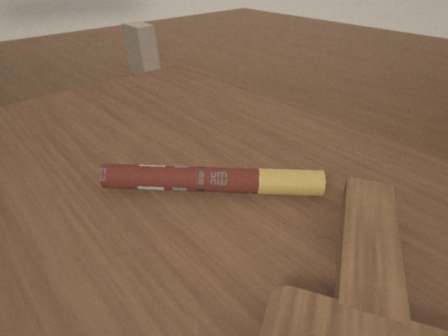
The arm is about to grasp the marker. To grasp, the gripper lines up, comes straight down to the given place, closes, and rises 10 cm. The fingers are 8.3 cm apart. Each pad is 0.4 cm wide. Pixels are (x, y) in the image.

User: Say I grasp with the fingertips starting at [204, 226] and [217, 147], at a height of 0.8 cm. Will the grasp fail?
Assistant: No.
